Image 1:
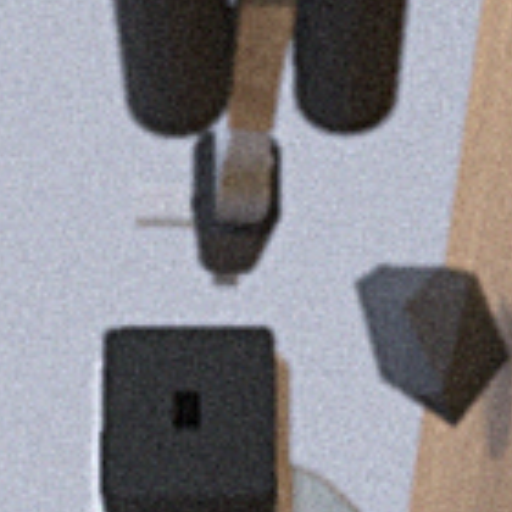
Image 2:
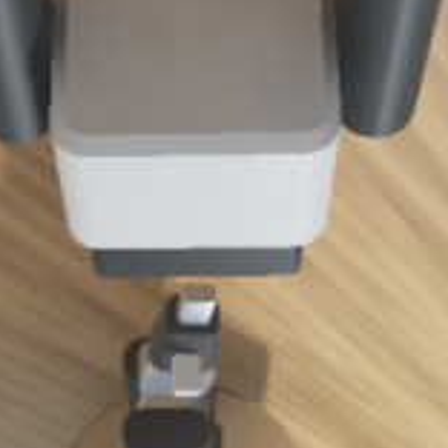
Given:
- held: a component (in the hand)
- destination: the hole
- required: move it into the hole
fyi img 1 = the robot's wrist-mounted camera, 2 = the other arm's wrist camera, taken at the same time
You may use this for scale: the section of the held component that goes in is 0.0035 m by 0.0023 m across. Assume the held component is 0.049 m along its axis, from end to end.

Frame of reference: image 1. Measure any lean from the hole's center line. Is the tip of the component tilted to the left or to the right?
The tip is tilted to the left.
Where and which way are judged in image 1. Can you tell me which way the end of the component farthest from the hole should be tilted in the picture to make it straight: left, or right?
Left
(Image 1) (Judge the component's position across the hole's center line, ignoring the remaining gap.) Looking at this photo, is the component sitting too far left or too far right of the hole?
It's sitting too far right.
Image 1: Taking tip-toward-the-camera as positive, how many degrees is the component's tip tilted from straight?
-7.2 degrees
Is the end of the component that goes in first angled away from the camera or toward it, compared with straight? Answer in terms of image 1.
away
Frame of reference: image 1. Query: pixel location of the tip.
(224, 267)
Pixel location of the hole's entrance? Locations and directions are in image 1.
(187, 409)
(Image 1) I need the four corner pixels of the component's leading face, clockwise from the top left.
(210, 247), (238, 247), (238, 288), (210, 288)
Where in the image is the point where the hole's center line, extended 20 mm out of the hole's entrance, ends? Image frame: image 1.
(178, 317)
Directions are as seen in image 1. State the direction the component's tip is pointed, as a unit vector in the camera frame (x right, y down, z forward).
[-0.03, 0.28, 0.96]
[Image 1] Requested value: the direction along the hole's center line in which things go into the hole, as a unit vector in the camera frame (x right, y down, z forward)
[0.04, 0.40, 0.92]
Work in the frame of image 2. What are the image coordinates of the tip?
(199, 292)
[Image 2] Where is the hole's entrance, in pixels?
(196, 194)
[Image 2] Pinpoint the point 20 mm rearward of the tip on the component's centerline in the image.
(180, 353)
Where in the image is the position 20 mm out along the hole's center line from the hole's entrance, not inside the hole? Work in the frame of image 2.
(197, 293)
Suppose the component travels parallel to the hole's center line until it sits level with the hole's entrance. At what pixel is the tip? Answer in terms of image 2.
(198, 154)
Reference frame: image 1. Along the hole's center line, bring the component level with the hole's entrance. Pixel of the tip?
(231, 406)
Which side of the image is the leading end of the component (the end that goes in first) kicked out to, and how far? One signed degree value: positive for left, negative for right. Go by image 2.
-6.9°
